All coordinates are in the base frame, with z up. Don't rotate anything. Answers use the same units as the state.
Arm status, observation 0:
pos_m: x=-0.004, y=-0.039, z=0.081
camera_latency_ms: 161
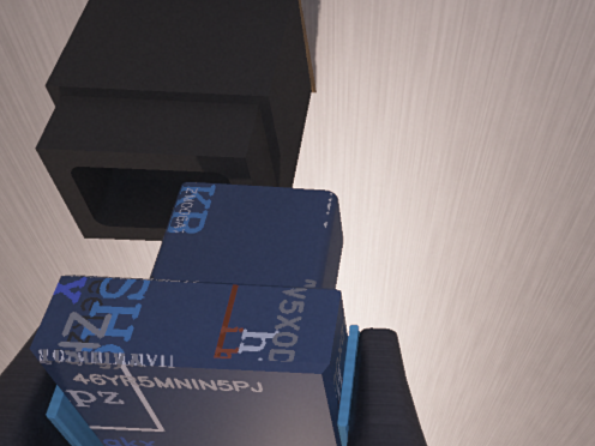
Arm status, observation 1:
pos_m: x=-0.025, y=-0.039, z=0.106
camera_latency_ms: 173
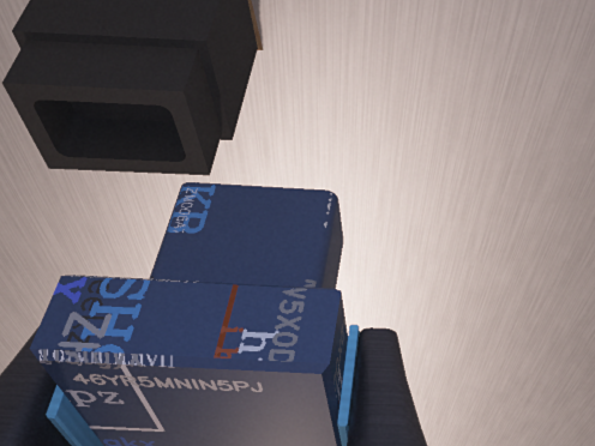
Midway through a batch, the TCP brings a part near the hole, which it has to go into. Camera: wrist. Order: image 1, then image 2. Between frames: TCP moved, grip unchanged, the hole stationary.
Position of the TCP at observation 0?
x=-0.004, y=-0.039, z=0.081

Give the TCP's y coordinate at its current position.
-0.039 m
